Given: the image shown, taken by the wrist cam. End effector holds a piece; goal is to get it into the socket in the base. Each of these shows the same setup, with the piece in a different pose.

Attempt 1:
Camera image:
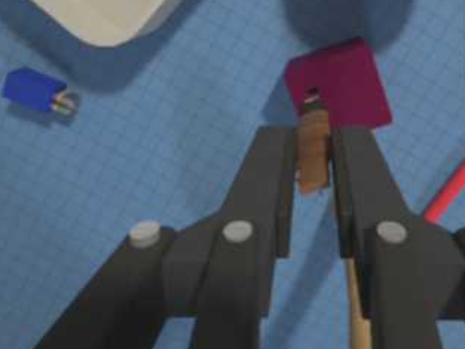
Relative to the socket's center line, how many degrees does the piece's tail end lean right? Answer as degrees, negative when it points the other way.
0.5
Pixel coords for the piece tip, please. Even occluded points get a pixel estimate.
(312, 99)
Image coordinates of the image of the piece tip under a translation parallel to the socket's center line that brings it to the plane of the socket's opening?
(312, 92)

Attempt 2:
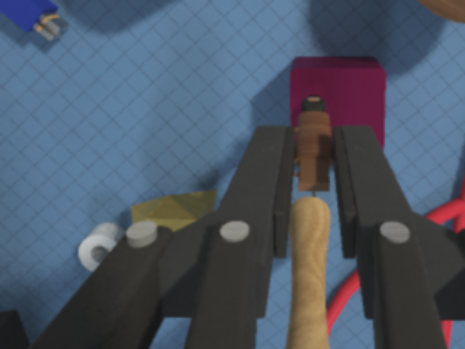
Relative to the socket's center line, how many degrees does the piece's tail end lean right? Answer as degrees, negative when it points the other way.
0.0
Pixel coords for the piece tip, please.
(313, 98)
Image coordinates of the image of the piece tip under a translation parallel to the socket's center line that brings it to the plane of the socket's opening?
(313, 98)

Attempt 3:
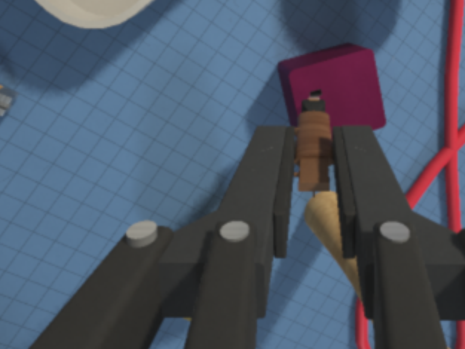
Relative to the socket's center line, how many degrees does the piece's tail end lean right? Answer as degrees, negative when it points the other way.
-18.0
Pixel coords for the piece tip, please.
(313, 98)
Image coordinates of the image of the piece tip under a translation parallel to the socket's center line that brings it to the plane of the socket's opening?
(310, 95)

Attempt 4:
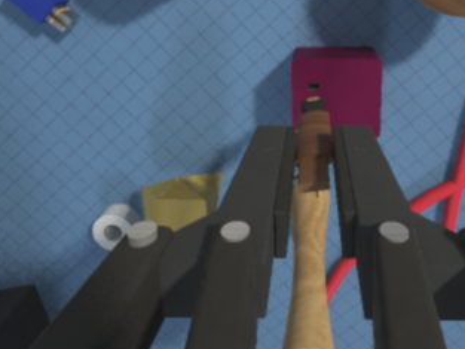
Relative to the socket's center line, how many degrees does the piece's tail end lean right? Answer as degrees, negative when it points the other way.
-0.1
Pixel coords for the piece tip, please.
(313, 98)
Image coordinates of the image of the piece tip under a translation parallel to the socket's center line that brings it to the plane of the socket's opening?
(313, 90)

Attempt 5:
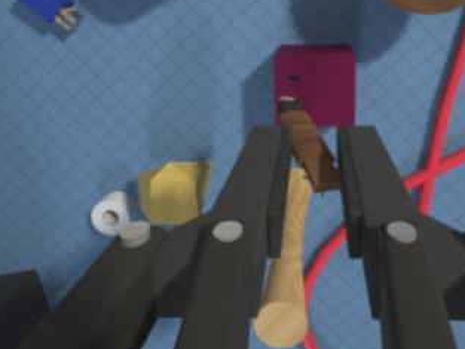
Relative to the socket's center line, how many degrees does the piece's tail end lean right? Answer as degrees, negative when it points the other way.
13.5
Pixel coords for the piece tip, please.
(283, 98)
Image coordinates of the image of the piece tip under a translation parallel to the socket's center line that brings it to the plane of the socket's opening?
(288, 78)
